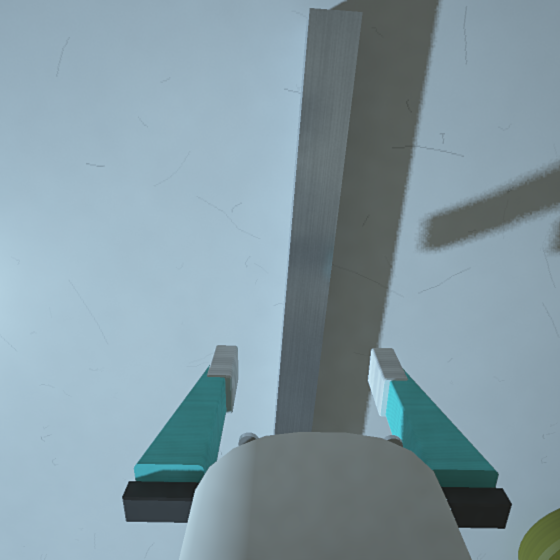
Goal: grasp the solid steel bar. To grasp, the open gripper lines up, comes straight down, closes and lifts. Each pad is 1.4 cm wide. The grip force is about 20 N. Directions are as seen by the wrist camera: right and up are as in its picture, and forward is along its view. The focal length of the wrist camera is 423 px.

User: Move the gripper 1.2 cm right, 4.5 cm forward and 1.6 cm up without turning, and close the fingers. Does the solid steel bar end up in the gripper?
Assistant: Yes

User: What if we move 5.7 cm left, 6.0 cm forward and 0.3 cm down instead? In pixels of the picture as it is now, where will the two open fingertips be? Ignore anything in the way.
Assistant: (146, 347) and (244, 349)

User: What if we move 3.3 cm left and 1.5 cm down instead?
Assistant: (158, 397) and (289, 400)

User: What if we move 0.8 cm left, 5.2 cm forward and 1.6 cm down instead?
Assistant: (232, 374) and (333, 376)

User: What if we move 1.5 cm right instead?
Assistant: (274, 362) and (405, 365)

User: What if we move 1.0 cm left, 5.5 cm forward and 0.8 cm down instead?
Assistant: (229, 357) and (329, 359)

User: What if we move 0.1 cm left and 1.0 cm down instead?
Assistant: (235, 387) and (366, 390)

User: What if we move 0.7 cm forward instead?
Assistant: (239, 359) and (366, 361)

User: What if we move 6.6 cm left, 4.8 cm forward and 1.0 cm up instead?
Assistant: (122, 325) and (225, 327)
